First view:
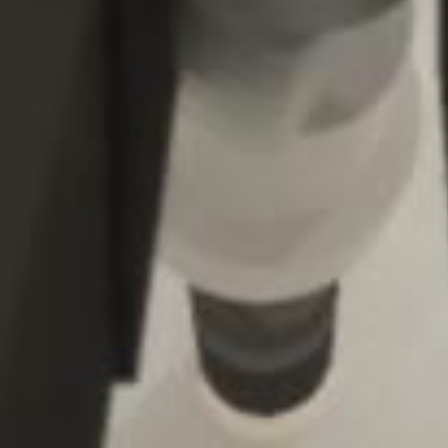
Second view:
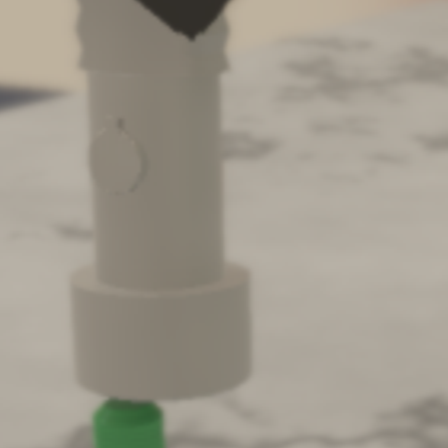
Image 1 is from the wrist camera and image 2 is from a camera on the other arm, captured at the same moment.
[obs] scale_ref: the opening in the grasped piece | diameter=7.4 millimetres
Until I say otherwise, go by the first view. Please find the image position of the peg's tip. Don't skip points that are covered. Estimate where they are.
[259, 102]

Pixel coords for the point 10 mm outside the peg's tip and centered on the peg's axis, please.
[257, 53]

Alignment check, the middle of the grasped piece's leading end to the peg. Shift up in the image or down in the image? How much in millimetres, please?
up, 4 mm

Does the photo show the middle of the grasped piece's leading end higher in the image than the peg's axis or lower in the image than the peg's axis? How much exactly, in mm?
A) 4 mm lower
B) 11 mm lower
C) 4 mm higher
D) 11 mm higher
A

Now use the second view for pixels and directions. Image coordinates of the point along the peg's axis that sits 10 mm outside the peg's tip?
[120, 302]

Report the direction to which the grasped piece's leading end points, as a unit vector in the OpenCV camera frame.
[0.00, 0.95, 0.31]

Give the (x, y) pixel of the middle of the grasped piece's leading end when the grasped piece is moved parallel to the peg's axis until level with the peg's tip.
[165, 400]

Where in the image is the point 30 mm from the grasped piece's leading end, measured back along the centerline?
[153, 56]

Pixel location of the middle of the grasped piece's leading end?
[163, 375]

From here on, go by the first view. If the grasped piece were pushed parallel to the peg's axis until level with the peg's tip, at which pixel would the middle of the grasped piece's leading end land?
[259, 163]

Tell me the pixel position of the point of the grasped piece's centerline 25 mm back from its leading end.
[284, 32]

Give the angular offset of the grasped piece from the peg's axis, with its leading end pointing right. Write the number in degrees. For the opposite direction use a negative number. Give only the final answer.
-3

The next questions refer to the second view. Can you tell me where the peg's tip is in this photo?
[127, 401]

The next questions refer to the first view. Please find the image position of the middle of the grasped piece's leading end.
[259, 152]

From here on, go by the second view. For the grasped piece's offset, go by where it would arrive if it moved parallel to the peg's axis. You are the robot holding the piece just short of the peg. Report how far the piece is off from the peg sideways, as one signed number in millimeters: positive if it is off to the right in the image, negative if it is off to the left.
+4 mm

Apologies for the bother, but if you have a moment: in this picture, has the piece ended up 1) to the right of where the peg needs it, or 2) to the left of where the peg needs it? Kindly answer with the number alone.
1
